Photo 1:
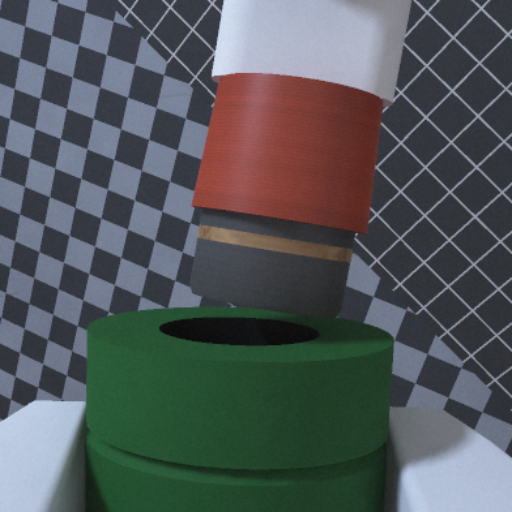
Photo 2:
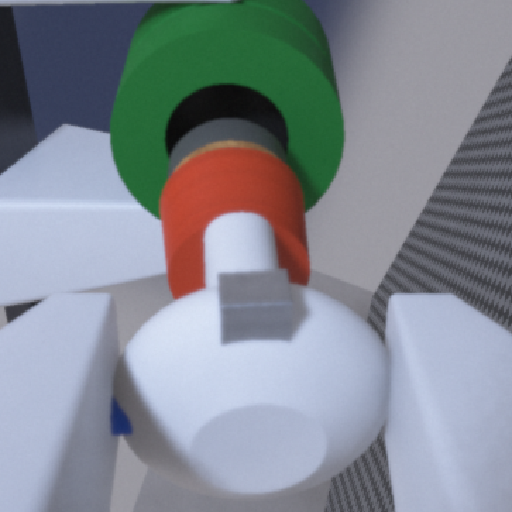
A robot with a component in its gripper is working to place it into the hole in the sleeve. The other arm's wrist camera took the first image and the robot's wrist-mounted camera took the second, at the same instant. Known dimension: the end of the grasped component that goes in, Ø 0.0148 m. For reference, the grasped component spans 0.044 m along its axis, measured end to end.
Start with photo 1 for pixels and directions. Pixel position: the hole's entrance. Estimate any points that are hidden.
[238, 330]

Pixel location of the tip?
[263, 304]

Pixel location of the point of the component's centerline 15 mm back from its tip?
[290, 149]

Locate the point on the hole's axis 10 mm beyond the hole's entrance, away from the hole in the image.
[242, 227]

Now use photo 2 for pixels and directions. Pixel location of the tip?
[227, 166]

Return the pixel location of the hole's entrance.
[226, 140]

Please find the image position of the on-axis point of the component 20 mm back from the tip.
[238, 272]

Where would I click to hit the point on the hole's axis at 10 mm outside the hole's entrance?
[225, 178]

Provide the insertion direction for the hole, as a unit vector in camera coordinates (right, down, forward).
[0.04, -0.50, 0.86]

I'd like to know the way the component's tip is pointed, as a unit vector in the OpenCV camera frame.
[-0.04, -0.61, 0.79]

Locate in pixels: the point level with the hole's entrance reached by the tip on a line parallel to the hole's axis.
[227, 156]

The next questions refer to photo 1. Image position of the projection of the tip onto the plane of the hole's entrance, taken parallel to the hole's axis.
[262, 331]

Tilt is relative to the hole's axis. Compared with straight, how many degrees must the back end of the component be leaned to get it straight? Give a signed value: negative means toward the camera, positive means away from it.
-4°

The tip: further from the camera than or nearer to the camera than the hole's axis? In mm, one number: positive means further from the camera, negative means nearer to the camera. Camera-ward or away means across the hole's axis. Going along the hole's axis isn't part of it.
0

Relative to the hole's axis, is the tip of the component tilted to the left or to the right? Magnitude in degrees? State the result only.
7 deg left
